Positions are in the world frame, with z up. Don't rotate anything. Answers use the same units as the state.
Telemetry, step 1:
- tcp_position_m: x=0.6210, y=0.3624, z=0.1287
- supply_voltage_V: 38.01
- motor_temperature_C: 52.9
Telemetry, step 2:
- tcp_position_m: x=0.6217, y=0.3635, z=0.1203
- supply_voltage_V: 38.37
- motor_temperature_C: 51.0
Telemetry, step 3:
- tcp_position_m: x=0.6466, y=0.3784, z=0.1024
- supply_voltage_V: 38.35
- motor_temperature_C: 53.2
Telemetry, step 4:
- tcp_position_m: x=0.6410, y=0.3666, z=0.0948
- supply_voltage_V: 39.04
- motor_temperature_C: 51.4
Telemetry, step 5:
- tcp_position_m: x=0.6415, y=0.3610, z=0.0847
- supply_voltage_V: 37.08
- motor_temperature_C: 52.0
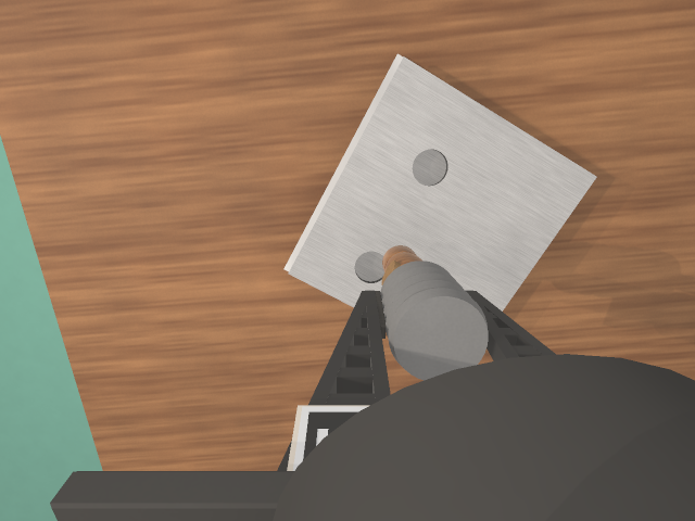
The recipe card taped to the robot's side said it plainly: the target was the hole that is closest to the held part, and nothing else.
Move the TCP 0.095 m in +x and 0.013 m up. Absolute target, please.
x=0.7365, y=0.3610, z=0.0977
